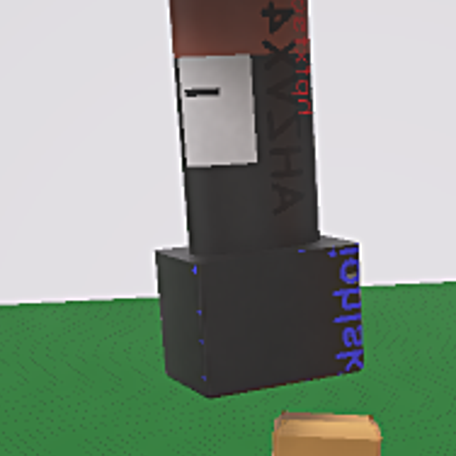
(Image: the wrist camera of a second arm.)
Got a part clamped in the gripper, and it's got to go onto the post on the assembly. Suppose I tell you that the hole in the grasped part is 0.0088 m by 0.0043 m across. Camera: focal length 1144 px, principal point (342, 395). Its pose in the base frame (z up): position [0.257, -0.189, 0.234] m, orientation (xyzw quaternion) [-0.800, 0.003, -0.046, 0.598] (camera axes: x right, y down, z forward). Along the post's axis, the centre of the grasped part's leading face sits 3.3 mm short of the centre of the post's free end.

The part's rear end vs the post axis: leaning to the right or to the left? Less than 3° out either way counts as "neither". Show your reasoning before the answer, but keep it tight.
Leading end at (264, 373)
20 mm back along its center line: (246, 103)
If it were straight, that would be at (279, 103)
The difference has a component of 33.2 px to the left
At about 14.09 px/mm, that's 33.2 / 14.09 = 2.4 mm
Its rear end leans asin(2.4 / 20) = 7° that way, so its leading end points to the right
Answer: left
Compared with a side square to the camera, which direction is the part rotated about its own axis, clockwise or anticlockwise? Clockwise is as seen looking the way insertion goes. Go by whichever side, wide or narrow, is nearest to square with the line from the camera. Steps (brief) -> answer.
Across its leading end, its midline runs from (184, 388) to (339, 360)
Square to the camera, that would run from (178, 379) to (350, 368)
So it's rolled about 24° anticlockwise
Answer: anticlockwise
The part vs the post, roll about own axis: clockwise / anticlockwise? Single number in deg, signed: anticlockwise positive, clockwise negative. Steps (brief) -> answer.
Across its leading end, its midline runs from (184, 388) to (339, 360)
Matched to the post, that would run from (178, 378) to (350, 368)
So it's rolled about 26° anticlockwise
Answer: 26
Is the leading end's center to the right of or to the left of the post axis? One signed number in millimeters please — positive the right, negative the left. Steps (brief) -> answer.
Leading end at (264, 373), post at (328, 417)
Gap along the axis ≈ 3.3 mm
Pushed straight on, it lands at (262, 414)
Its miss has a component of 66.0 px to the left
Scale that way ≈ 12.98 px/mm
Offset = 66.0 / 12.98 = 5.1 mm
Answer: -5.1
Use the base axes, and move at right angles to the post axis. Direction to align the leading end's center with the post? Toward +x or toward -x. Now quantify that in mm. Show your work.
Move to the right ≈ 5.1 mm, along [1.00, -0.04, 0.00]
Move away from the viewer ≈ 0.2 mm, along [0.04, 1.00, 0.02]
x: 5.1 × 1.0 + 0.2 × 0.04 = 5.1 mm
Answer: +x, 5.1 mm
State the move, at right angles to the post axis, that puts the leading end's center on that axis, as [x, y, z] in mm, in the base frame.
[5.1, 0.0, 0.0]
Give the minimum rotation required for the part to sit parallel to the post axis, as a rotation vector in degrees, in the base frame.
[2, 7, 0]
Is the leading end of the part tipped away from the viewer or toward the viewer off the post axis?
toward
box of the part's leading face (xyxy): [163, 350, 367, 401]
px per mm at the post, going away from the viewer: 4.1
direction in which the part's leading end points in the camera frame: [0.05, 0.96, 0.27]
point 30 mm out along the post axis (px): (358, 9)
